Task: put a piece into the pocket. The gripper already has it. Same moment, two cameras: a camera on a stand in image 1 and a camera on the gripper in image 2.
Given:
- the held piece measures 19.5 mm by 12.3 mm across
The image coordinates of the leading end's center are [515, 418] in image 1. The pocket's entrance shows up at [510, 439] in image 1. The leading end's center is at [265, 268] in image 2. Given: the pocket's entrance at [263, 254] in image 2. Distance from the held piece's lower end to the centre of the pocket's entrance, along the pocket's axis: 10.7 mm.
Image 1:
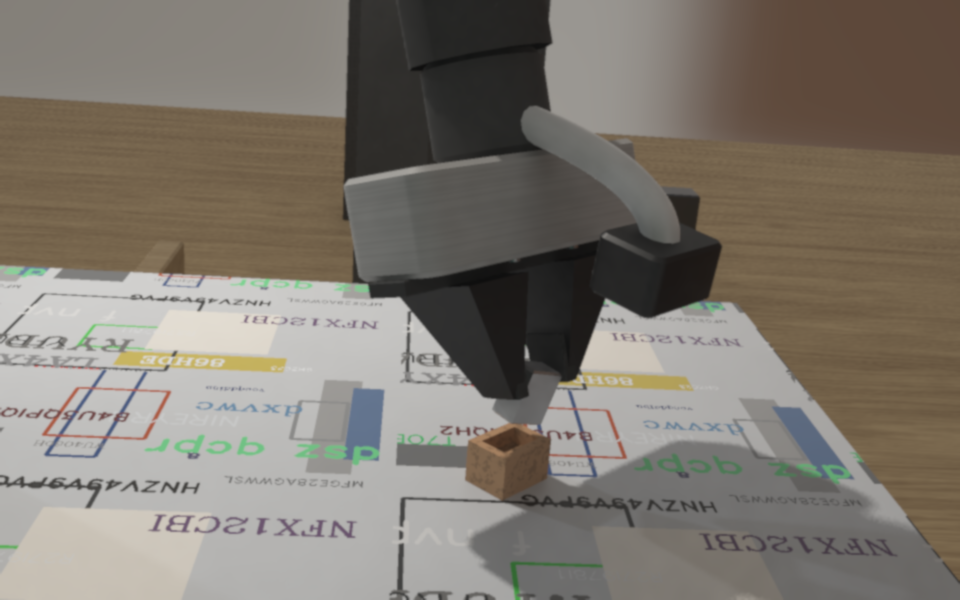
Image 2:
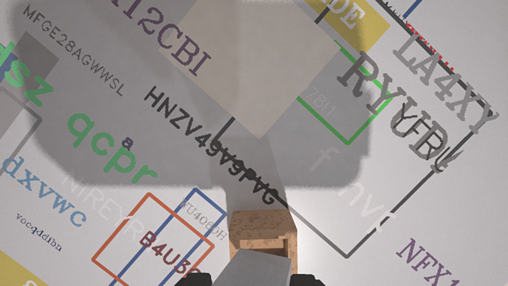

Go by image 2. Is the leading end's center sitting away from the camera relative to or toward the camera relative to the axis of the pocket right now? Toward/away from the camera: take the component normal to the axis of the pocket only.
Toward
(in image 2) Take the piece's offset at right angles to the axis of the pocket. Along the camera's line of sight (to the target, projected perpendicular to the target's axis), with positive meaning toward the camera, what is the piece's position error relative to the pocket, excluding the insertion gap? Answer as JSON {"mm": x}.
{"mm": 2.2}
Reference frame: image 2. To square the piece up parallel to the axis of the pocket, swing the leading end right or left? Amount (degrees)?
17.7 degrees left
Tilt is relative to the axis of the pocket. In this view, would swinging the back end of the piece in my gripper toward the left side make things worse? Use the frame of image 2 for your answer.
Yes
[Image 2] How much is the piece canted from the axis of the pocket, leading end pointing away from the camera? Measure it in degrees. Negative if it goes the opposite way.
8.6
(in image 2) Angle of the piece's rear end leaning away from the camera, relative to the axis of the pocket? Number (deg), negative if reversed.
-8.6
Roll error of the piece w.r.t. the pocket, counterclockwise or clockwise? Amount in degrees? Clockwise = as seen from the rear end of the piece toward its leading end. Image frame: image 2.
2.6 degrees clockwise
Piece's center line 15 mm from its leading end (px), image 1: [529, 386]
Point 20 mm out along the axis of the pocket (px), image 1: [513, 396]
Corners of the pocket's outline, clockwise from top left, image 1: [481, 440], [514, 426], [538, 438], [505, 453]
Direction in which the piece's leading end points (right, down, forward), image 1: [-0.37, 0.91, 0.19]
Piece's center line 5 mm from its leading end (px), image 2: [261, 276]
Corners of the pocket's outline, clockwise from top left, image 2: [238, 240], [287, 238], [288, 268], [239, 269]
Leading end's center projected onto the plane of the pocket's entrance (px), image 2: [263, 249]
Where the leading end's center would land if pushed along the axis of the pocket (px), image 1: [513, 441]
